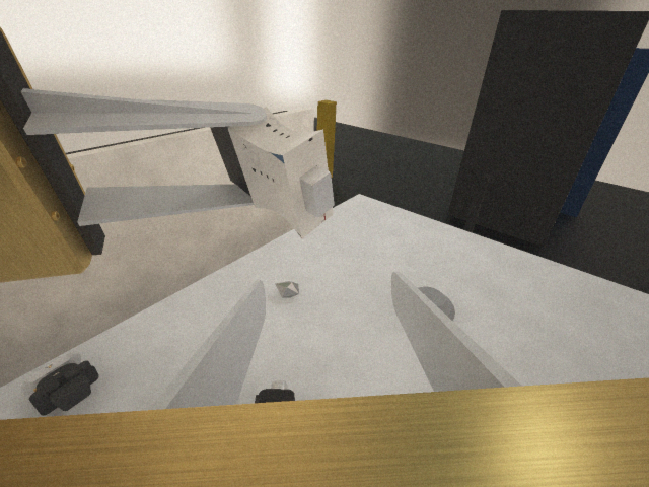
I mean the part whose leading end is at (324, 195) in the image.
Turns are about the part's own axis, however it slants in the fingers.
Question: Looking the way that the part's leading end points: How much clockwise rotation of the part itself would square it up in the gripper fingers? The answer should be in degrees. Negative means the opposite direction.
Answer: -9
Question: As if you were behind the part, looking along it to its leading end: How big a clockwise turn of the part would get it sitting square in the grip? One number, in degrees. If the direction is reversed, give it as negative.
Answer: -9
